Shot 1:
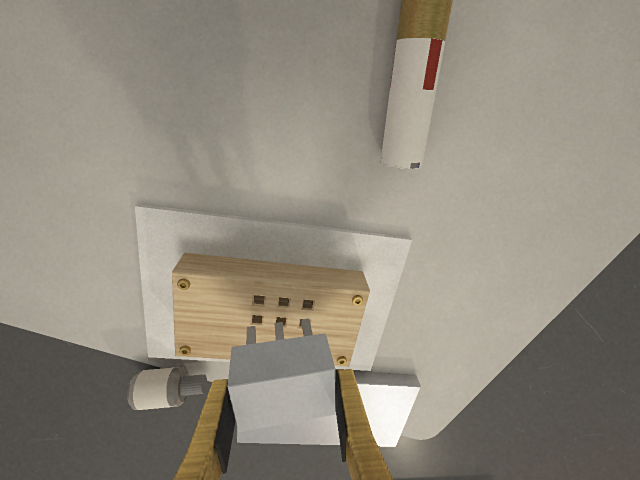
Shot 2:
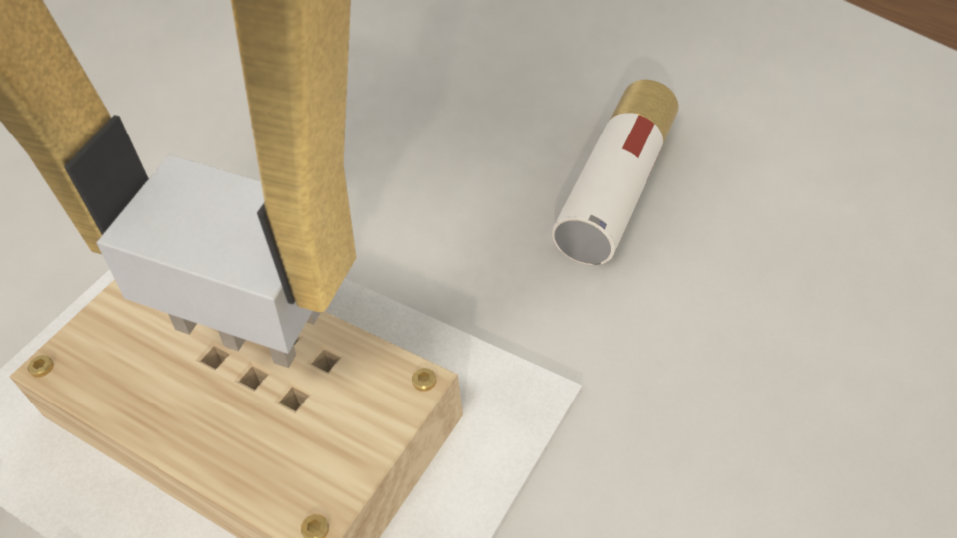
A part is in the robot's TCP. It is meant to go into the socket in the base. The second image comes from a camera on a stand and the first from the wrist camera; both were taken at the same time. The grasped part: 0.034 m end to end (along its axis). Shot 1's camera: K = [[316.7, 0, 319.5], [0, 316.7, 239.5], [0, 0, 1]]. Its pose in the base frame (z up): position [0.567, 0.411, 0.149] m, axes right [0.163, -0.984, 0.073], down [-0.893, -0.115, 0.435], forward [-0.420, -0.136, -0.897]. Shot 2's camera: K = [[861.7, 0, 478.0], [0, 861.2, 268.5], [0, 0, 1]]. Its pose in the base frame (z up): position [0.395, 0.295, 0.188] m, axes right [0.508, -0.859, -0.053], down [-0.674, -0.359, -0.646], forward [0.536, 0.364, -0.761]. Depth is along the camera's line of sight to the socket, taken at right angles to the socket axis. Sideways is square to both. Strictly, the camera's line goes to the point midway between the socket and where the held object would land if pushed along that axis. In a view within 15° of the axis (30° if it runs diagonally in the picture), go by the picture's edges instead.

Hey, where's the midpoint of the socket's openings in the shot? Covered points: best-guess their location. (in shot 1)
(282, 312)
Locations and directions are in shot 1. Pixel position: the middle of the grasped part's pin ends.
(280, 335)
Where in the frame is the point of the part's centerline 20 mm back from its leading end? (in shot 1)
(282, 371)
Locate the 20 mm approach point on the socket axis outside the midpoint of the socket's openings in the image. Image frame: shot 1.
(280, 341)
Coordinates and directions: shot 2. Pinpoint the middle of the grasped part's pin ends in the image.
(249, 320)
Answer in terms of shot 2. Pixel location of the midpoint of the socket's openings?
(269, 357)
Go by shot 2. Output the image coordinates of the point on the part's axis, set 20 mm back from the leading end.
(231, 265)
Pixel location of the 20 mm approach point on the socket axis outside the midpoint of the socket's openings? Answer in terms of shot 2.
(247, 305)
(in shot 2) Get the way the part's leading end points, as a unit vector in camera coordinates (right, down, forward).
[-0.03, 0.61, 0.79]
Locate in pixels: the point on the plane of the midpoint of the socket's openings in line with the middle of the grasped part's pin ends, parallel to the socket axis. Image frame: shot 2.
(265, 359)
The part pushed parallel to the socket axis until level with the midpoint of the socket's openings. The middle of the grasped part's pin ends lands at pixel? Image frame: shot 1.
(281, 314)
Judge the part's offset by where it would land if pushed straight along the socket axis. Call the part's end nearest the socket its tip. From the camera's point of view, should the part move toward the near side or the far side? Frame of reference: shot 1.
Toward the near side.
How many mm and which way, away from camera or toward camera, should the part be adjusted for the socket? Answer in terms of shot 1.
1 mm toward the camera.
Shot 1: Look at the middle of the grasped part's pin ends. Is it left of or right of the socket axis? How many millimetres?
0 mm
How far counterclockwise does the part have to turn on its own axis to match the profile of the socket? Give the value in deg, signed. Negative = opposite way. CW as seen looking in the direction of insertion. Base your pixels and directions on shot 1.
-11
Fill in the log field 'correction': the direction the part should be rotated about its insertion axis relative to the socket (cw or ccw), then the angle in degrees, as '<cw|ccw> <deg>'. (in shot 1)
cw 11
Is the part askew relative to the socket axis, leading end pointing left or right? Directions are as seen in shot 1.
left
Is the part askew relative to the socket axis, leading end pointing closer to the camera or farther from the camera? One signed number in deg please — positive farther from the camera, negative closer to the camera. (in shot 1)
0
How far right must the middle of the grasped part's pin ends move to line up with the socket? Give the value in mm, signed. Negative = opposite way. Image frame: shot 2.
1
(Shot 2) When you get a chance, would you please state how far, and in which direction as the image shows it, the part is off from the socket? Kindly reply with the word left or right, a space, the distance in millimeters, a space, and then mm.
left 1 mm
